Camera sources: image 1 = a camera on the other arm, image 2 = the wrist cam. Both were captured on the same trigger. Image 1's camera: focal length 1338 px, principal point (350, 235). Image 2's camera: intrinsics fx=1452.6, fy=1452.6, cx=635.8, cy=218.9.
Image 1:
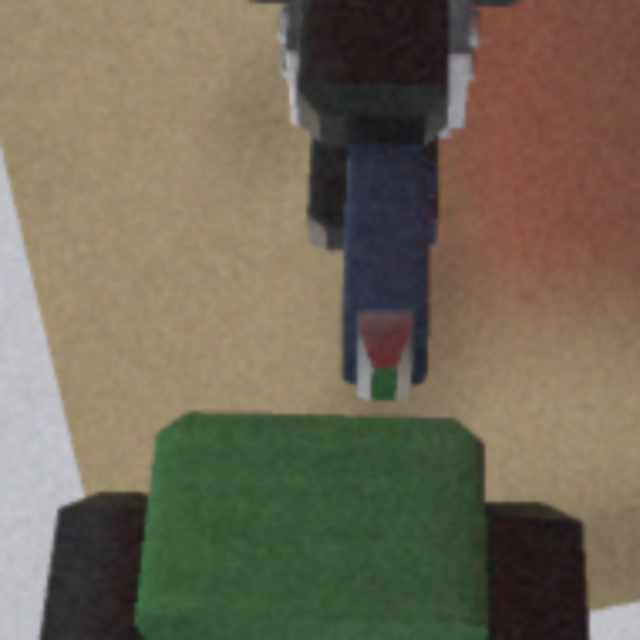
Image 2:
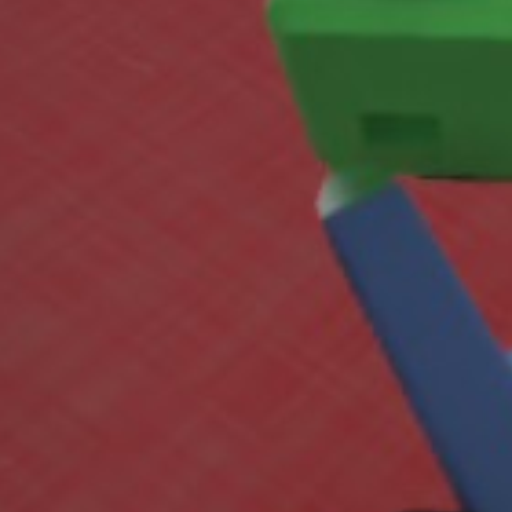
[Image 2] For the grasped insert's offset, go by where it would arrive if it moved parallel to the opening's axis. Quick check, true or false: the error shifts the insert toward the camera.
False
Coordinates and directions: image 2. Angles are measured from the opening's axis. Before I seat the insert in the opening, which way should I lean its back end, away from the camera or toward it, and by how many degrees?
Away from the camera, by 8 degrees.
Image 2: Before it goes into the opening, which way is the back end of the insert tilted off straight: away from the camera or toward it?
The back end is tilted 8° toward the camera.
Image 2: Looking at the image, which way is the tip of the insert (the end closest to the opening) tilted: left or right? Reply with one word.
left
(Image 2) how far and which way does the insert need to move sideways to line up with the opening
4 mm right
